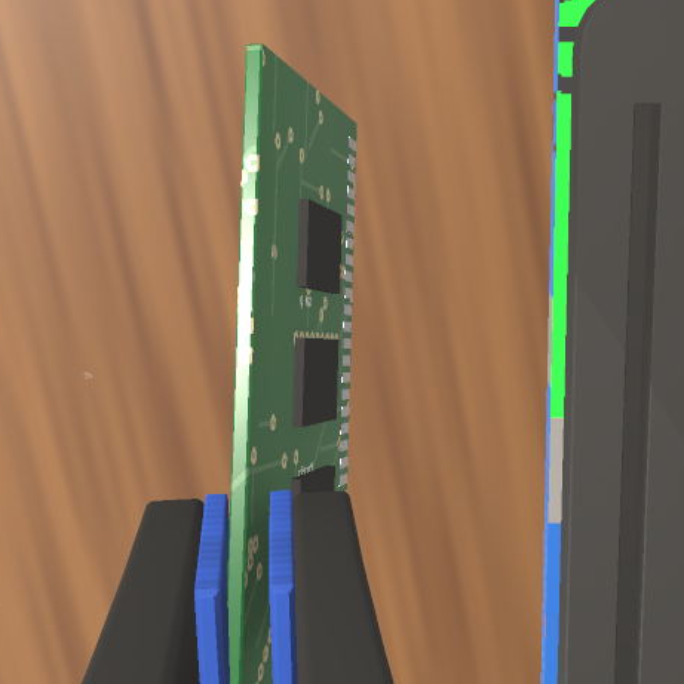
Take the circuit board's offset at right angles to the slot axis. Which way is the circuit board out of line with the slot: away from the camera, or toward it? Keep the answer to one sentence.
It is out of line toward the camera.
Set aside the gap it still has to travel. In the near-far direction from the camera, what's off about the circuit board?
It's too near the camera.
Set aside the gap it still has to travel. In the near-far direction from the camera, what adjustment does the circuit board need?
Move it farther from the camera.
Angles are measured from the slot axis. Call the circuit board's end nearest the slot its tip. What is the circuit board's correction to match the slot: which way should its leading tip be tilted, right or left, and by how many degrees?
Left, 8 degrees
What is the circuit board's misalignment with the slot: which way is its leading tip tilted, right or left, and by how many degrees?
Right, 8 degrees
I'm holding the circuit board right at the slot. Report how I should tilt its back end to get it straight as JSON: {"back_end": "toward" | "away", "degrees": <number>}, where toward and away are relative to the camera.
{"back_end": "away", "degrees": 18}
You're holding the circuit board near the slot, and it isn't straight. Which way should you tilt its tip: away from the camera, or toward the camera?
toward
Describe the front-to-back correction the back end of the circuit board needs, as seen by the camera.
Leaning away from the camera
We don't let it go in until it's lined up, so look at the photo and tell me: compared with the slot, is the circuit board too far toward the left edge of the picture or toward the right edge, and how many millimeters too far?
Toward the left edge, 38.1 mm
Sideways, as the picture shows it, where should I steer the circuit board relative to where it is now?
Further right
